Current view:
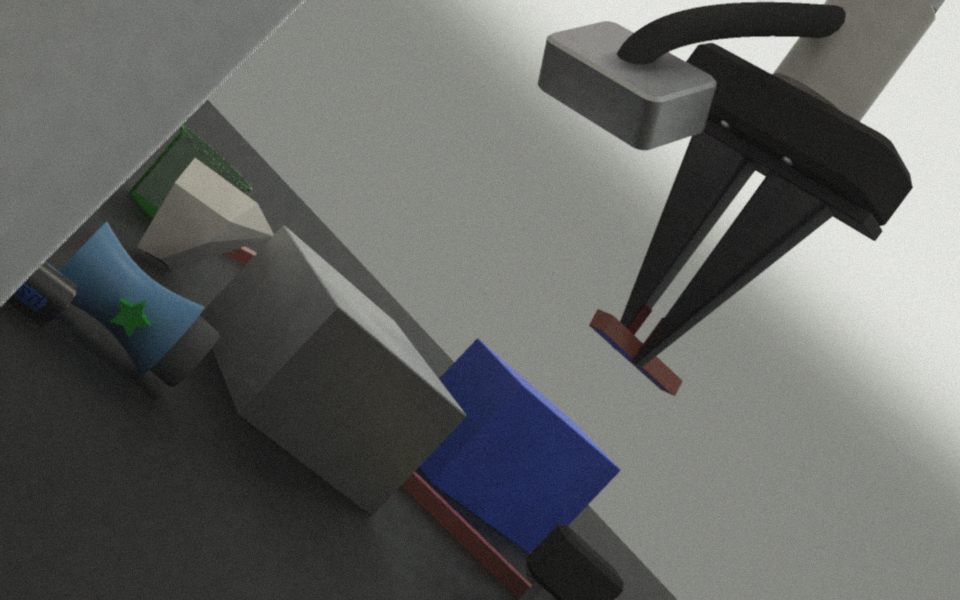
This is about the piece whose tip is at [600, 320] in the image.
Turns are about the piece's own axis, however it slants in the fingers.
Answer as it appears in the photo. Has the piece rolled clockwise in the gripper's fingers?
no
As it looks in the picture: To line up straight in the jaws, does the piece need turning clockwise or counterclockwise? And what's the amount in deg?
11 degrees clockwise
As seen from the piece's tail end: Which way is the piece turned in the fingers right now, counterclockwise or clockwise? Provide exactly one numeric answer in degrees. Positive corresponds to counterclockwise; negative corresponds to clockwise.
-11
